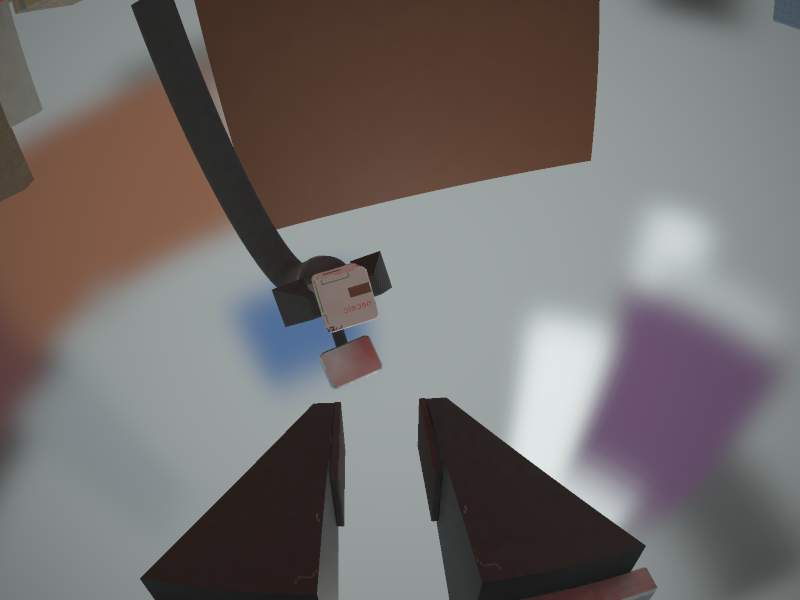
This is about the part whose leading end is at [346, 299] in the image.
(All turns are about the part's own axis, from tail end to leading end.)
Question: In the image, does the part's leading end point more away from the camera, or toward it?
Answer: Toward

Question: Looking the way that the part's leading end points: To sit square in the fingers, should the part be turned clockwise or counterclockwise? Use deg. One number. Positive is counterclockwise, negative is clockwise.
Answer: -3
